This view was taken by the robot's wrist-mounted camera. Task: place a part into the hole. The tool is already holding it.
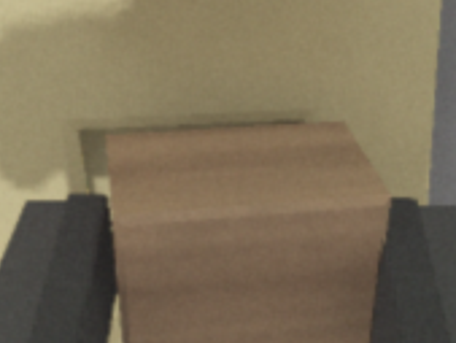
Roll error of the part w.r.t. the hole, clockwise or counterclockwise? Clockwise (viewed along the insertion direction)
Clockwise
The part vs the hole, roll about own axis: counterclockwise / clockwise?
Clockwise
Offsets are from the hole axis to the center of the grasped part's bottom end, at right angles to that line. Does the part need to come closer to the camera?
No.
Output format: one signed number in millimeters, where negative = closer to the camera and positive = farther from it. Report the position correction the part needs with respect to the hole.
5
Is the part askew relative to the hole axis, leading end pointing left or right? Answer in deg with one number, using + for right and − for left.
-11
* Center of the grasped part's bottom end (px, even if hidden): (225, 202)
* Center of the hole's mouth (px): (196, 202)
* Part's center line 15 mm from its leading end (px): (244, 261)
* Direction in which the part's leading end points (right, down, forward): [-0.16, -0.52, 0.84]
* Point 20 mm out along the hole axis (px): (187, 279)
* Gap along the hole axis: 7 mm
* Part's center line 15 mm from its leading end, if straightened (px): (221, 261)
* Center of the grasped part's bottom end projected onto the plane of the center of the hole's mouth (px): (227, 178)
